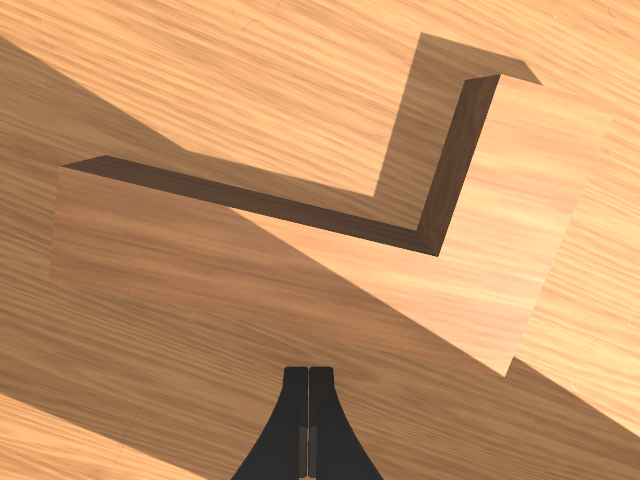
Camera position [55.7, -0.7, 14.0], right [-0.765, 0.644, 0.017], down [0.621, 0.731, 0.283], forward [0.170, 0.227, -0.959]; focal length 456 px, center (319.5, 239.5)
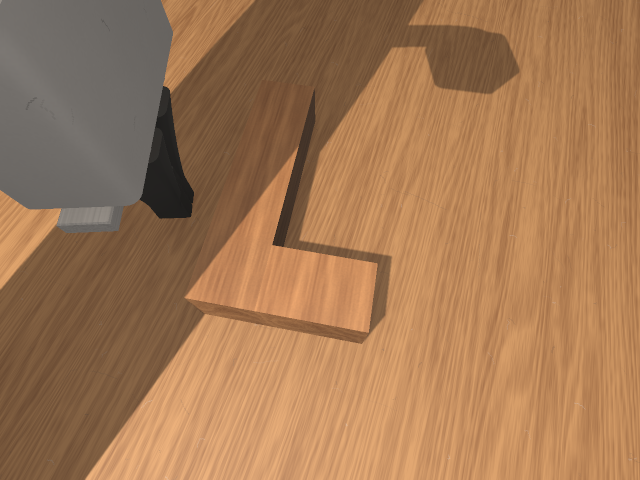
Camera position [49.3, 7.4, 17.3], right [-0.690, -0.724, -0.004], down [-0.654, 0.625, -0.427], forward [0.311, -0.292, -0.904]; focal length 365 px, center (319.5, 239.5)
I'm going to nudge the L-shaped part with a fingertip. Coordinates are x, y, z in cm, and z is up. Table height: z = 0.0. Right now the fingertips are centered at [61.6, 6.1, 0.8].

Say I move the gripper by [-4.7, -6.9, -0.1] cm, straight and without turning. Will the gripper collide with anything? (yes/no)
yes
